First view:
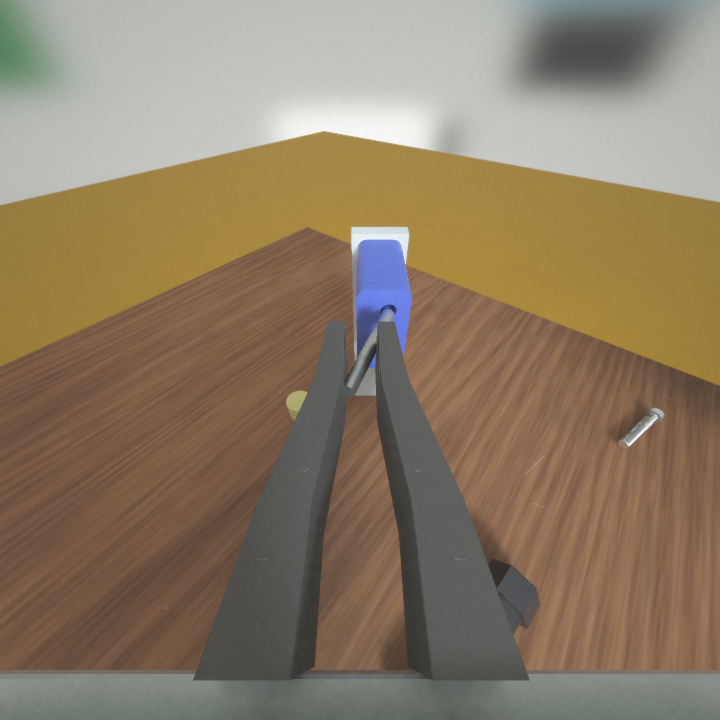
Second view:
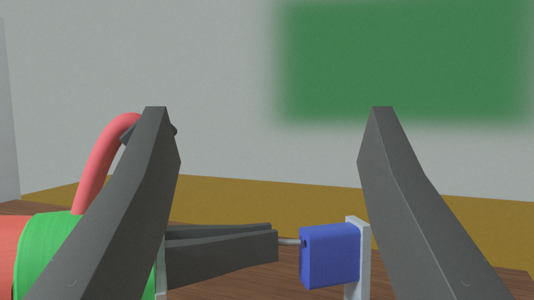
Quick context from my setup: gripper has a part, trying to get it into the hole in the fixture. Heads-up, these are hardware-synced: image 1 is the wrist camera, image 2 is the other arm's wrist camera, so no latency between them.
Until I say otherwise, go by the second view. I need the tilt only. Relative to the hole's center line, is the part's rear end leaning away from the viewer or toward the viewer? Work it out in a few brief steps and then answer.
If it were straight, the part would be seen about 70° from end-on
It's seen about 90° from end-on
Its rear end leans 90 - 70 = 20° away from the viewer, so its tip points toward the viewer
Answer: away
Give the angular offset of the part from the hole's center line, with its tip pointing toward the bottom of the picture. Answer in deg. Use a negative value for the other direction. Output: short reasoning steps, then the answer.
Tip at [300, 242]
10 mm back along its center line: [287, 242]
If it were straight, that would be at [287, 244]
The difference has a component of 1.8 px toward the top of the picture
At about 1.38 px/mm, that's 1.8 / 1.38 = 1.3 mm
Its rear end leans asin(1.3 / 10) = 7° that way, so its tip points toward the bottom of the picture
Answer: 7
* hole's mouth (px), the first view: [388, 311]
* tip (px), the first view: [388, 314]
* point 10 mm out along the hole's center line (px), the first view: [390, 327]
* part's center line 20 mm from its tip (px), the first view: [370, 348]
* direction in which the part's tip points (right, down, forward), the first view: [0.37, -0.68, 0.63]
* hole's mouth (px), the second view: [305, 243]
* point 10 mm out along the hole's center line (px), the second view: [292, 245]
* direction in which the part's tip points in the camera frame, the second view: [1.00, -0.01, -0.09]
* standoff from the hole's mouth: 3.6 mm
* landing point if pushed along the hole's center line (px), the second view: [305, 242]
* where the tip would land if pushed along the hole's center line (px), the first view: [387, 308]
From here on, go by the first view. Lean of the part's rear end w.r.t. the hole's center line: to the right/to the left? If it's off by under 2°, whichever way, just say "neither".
left
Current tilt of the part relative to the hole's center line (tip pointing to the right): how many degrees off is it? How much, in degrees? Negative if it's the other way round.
21
